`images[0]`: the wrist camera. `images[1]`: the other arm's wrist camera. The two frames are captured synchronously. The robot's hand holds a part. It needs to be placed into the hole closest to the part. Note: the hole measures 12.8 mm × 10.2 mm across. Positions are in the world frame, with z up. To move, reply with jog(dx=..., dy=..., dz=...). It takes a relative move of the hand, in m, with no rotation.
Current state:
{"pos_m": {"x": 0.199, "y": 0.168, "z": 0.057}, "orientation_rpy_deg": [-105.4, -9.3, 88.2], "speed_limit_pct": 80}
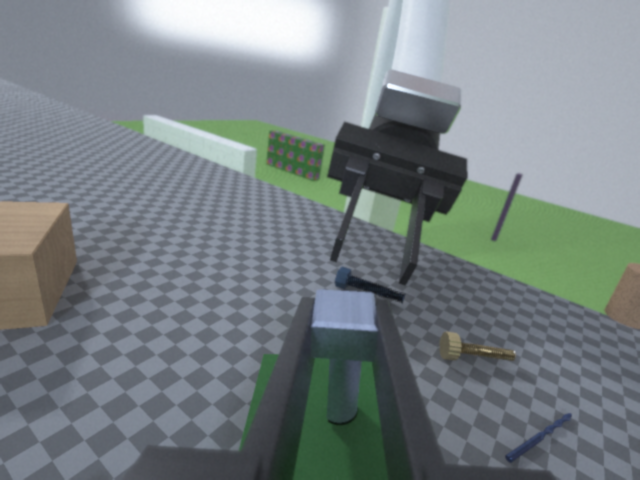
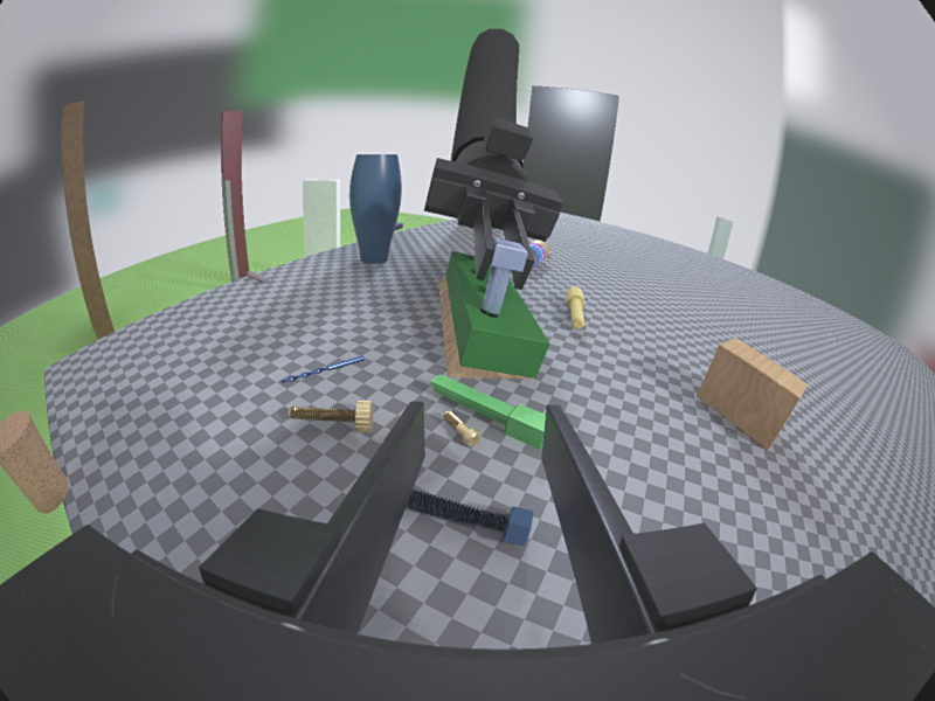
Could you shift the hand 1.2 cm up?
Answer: jog(dx=0.000, dy=0.000, dz=0.012)
